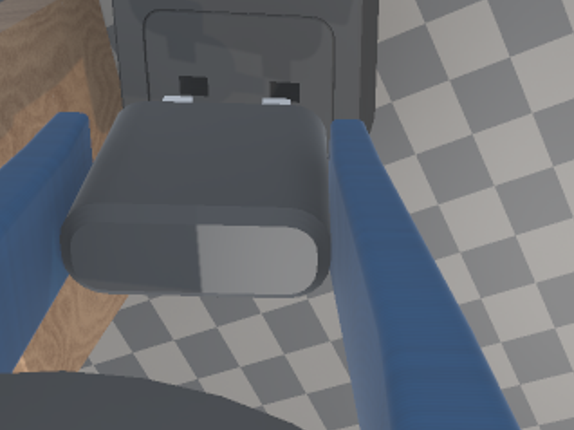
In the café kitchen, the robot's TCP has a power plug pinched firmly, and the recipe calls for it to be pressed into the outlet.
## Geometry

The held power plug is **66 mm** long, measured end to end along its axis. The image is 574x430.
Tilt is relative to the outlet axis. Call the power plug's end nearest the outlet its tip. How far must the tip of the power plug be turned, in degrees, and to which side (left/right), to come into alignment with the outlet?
11 degrees, right
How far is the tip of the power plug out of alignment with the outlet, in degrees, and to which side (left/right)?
11 degrees, left
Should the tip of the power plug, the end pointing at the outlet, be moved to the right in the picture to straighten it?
Yes
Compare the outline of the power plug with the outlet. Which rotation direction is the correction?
Counterclockwise
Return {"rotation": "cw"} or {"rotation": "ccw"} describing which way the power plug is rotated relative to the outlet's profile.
{"rotation": "cw"}
